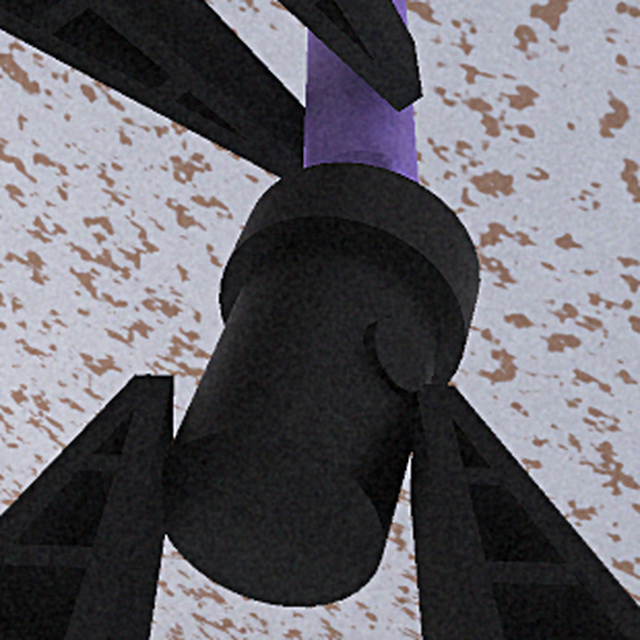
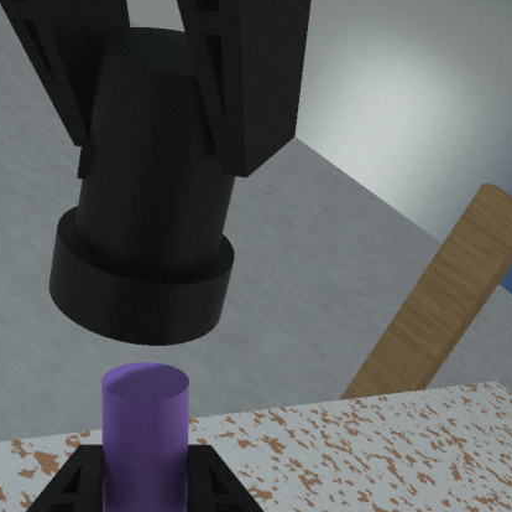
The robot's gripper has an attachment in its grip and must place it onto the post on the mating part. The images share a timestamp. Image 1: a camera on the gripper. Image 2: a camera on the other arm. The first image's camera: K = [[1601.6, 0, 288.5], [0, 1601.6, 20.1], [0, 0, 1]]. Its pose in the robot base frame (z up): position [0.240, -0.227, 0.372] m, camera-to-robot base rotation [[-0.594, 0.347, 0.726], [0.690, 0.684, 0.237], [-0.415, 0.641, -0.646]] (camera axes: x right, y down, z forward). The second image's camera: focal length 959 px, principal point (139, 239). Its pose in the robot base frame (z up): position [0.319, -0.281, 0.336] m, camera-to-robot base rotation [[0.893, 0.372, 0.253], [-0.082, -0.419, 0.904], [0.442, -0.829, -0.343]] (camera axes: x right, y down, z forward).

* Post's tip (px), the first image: (361, 198)
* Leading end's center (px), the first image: (361, 260)
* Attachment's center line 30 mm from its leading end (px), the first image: (277, 494)
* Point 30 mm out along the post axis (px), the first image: (365, 412)
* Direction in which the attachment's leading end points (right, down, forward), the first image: [0.26, -0.48, 0.84]
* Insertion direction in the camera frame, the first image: [0.03, -0.51, 0.86]
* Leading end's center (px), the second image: (135, 297)
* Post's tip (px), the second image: (145, 380)
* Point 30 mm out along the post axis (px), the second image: (145, 163)
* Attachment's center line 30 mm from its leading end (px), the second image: (177, 75)
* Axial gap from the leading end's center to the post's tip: 12.7 mm
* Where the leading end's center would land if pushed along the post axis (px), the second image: (135, 387)
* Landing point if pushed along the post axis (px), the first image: (359, 179)
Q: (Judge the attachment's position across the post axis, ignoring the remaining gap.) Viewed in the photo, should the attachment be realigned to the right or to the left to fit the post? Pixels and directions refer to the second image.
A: Right
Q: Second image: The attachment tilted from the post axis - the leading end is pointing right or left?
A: Left
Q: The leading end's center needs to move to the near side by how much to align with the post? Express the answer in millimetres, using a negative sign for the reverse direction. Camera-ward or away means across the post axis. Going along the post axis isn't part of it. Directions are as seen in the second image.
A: -1.9
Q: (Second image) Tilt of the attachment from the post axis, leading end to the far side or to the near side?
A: Far side
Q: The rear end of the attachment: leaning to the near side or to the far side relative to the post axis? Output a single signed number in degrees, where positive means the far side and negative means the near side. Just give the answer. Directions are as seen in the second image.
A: -9
